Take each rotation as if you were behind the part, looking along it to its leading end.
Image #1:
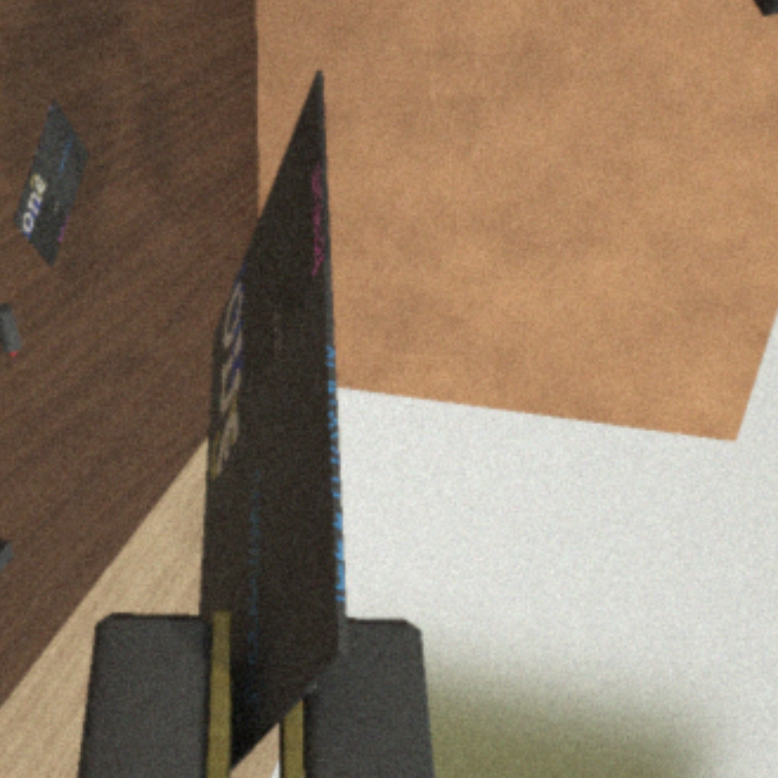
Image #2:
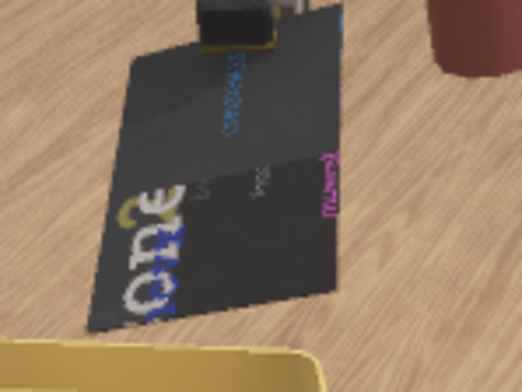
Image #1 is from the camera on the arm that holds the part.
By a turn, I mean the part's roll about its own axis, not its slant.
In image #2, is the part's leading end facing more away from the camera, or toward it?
Toward

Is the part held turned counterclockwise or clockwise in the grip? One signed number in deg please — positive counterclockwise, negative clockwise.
-17

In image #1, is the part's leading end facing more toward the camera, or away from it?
Away

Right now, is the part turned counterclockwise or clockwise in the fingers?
Clockwise
